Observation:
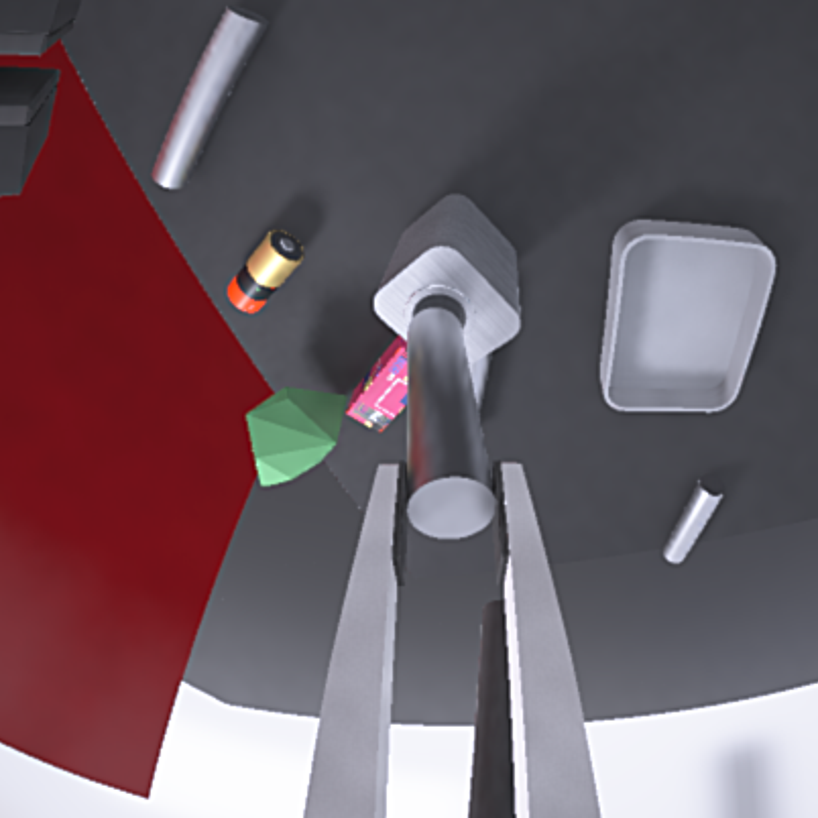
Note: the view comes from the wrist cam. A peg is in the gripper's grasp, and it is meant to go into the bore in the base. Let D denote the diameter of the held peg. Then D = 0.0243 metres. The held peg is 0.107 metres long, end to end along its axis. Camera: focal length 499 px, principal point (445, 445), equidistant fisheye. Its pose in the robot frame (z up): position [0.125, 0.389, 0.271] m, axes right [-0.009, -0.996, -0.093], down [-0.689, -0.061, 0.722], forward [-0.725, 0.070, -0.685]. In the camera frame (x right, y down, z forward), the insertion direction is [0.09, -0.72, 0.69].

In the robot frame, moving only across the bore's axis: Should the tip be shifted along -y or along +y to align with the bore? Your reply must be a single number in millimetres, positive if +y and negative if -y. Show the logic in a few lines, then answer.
Move right ≈ 0.7 mm, along [-0.18, -0.98, 0.00]
Move farther from the camera ≈ -2.4 mm, along [-0.98, 0.18, 0.00]
y: 0.7 × -0.98 + -2.4 × 0.18 = -1.1 mm
Final answer: -1.1
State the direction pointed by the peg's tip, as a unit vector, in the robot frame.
[-0.13, 0.15, -0.98]
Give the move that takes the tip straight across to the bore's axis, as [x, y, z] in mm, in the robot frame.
[2.2, -1.1, 0.0]
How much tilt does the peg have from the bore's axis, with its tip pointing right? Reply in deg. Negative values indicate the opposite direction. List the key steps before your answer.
Tip at (434, 332)
50 mm back along its center line: (440, 393)
If it were straight, that would be at (419, 407)
The difference has a component of 17.6 px right
At about 2.73 px/mm, that's 17.6 / 2.73 = 6.4 mm
Its back end leans asin(6.4 / 50) = 7° that way, so its tip points left
Final answer: -7
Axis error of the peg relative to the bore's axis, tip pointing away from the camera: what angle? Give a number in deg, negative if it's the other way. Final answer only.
+9
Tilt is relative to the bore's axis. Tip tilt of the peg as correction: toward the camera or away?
As correction, the tip should be tilted 9° toward the camera.
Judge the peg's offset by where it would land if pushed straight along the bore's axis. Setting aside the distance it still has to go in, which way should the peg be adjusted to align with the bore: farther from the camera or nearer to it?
Nearer
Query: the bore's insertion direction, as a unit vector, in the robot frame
[0.00, 0.00, -1.00]
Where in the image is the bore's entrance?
(439, 317)
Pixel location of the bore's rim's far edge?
(434, 339)
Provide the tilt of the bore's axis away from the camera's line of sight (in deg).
32
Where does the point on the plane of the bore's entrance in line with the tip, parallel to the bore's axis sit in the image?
(436, 321)
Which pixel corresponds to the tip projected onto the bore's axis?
(437, 328)
